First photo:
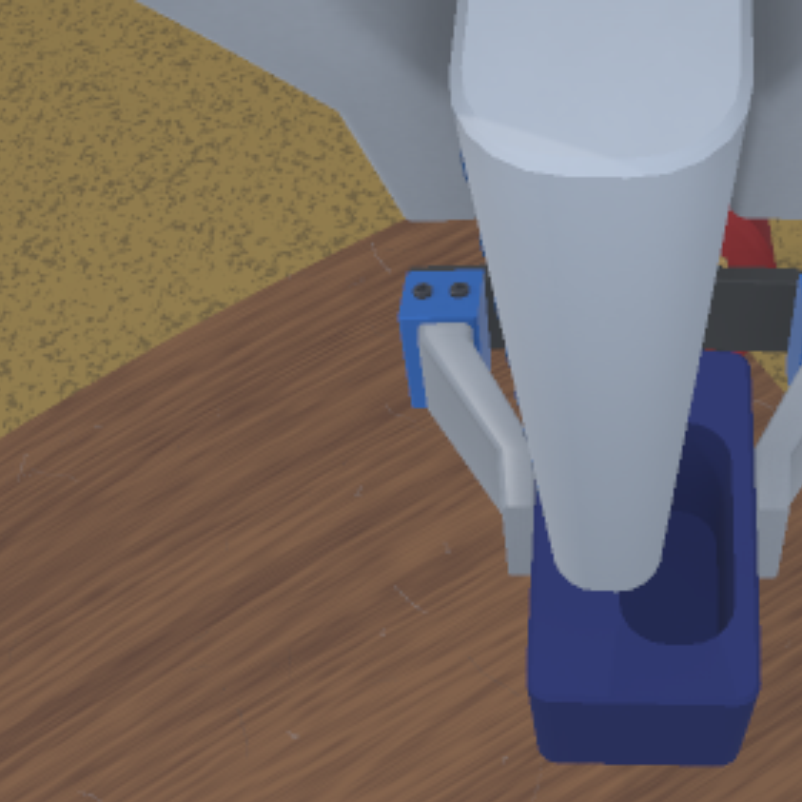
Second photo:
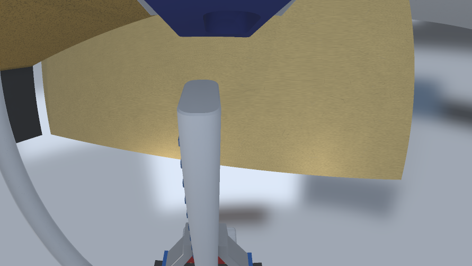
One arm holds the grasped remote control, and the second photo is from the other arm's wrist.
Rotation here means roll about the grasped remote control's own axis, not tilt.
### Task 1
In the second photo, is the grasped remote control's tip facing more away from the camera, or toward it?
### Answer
Toward
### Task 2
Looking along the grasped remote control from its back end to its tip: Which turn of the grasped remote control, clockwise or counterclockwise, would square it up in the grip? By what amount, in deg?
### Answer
2° counterclockwise
